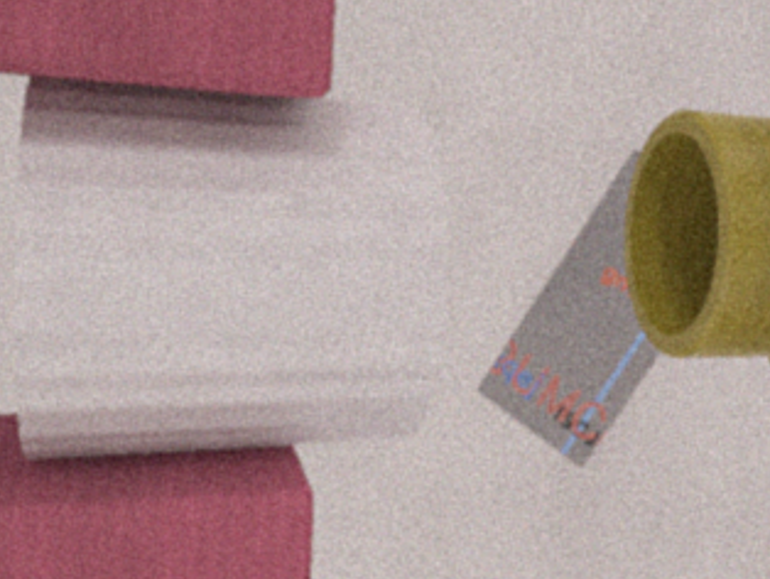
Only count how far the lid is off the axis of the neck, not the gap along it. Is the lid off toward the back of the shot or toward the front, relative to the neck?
Toward the back

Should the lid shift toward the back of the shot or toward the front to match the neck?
Toward the front

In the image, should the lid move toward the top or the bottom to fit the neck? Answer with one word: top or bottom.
top
